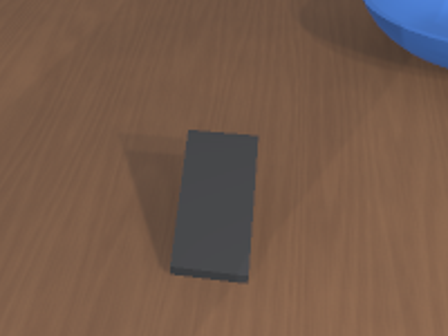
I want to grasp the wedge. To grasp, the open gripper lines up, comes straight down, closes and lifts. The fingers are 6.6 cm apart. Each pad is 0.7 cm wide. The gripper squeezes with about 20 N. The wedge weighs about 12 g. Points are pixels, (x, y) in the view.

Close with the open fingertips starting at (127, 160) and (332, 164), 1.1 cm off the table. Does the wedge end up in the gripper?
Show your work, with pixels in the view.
Way in: clear.
The fingers overlap it by 1.0 cm from their tips.
Width at the pads: 2.2 cm
Once gripped, the pads press on it about 5° from head-on.
Weight: about 12 g
Center of mass: (216, 198), 1.6 cm horizontally from the middle of where it's gripped
The pads can hold that.
Answer: Yes.
